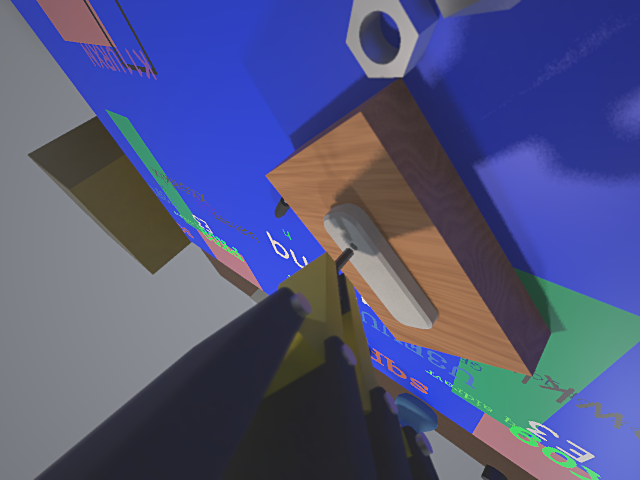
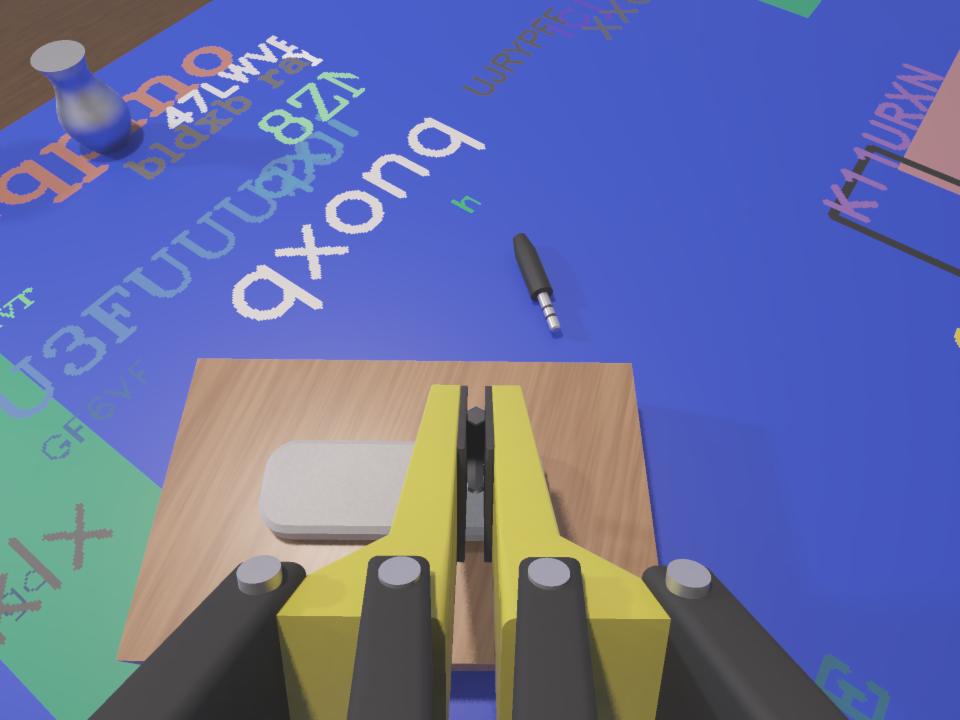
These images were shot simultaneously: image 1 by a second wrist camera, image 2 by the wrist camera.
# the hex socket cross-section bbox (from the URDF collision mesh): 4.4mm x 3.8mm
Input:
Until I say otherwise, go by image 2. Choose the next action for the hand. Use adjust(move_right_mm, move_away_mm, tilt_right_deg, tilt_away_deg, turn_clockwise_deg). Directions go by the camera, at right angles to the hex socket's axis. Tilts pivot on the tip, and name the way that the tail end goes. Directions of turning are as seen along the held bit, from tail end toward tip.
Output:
adjust(0.1, 0.0, 0, 0, 0)
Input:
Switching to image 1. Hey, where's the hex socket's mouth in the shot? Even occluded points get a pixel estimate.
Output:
[353, 246]
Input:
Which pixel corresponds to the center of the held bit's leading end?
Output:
[350, 250]
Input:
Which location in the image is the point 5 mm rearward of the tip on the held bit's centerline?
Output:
[343, 259]
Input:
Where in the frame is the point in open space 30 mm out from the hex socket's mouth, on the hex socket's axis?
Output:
[305, 302]
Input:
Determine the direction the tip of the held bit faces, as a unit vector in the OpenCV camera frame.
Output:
[0.63, -0.66, 0.41]
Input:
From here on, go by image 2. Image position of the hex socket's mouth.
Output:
[475, 485]
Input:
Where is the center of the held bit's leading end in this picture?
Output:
[475, 482]
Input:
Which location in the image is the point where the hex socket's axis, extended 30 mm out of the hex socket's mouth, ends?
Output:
[476, 433]
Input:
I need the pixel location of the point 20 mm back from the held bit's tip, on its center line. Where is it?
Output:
[475, 449]
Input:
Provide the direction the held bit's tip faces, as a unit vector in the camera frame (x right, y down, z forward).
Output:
[-0.01, 0.50, 0.87]
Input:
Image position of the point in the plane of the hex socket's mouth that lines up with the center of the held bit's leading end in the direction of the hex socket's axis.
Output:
[475, 485]
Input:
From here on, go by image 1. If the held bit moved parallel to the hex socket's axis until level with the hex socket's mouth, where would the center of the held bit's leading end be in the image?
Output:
[353, 246]
